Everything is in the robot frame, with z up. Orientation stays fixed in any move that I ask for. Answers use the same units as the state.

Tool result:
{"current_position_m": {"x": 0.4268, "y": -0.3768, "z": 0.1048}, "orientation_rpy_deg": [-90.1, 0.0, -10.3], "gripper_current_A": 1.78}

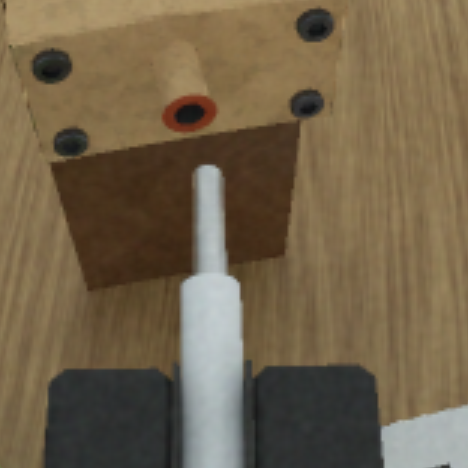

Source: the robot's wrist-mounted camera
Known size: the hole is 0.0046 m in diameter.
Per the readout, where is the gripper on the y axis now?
-0.3768 m
